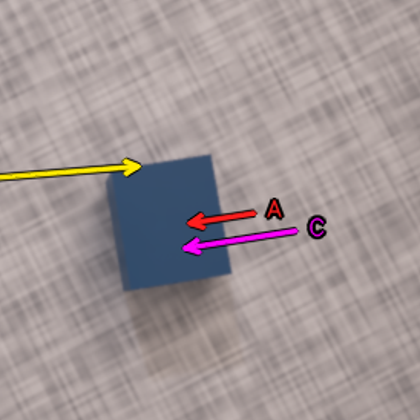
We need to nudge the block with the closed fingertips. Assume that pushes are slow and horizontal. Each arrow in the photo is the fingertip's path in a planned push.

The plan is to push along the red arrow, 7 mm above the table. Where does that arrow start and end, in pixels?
From (253, 213) to (190, 223)

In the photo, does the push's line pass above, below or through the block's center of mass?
Through it

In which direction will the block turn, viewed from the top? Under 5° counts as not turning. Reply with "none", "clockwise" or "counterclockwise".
none
